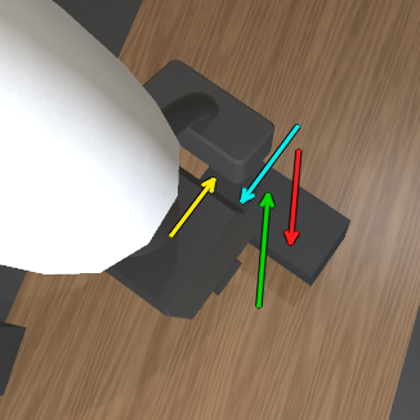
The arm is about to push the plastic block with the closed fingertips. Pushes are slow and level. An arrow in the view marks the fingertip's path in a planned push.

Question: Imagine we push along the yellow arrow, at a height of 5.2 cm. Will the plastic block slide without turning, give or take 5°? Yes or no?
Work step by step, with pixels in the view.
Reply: The push goes from (171, 235) to (213, 179).
In the view, it goes mostly up.
The center of mass is at (272, 216). Projected to the push's height, it's at (270, 210).
The push's line passes left of the center of mass.
Pushing up, left of the center of mass, turns it clockwise.
Answer: No
